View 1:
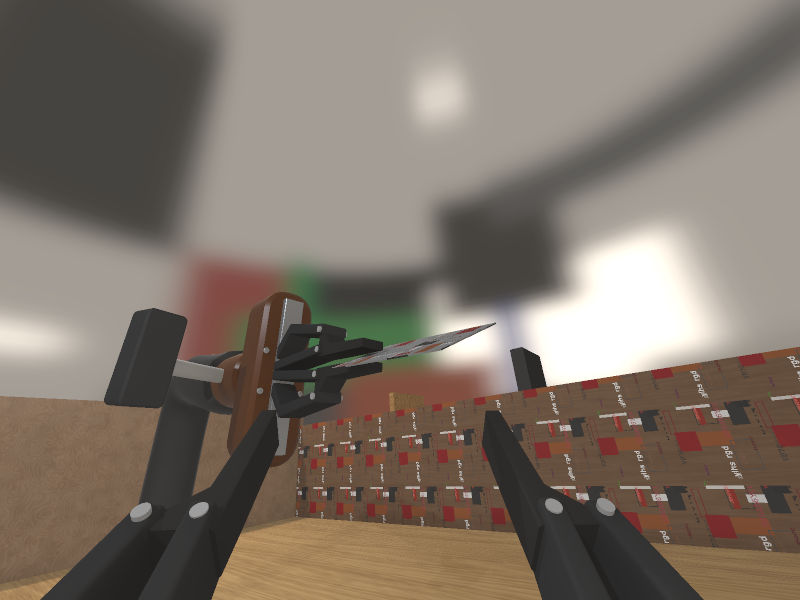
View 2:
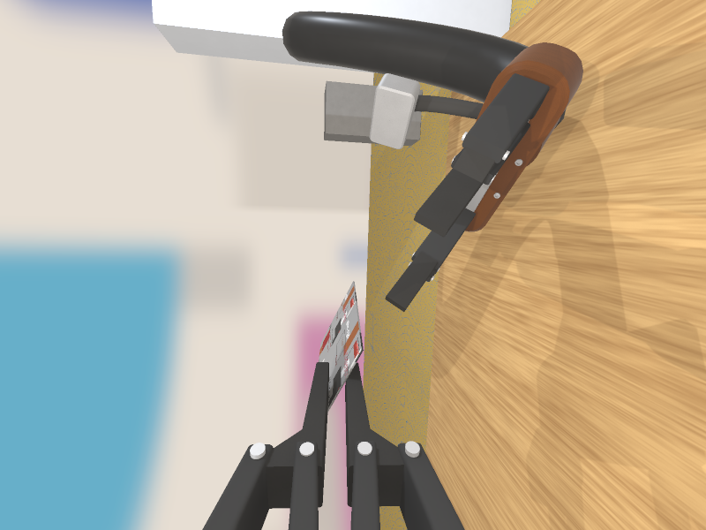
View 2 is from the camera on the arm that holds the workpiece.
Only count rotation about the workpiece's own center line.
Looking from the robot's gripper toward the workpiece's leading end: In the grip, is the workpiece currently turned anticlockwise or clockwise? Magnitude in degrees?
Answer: clockwise, 25°
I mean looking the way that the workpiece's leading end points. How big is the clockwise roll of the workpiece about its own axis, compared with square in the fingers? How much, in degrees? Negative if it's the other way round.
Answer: 25
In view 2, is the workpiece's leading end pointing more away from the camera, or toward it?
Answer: away
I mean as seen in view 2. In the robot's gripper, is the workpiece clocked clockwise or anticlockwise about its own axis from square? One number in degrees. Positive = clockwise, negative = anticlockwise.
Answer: 25
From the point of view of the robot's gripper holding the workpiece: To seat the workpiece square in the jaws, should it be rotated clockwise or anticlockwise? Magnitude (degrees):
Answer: anticlockwise, 25°
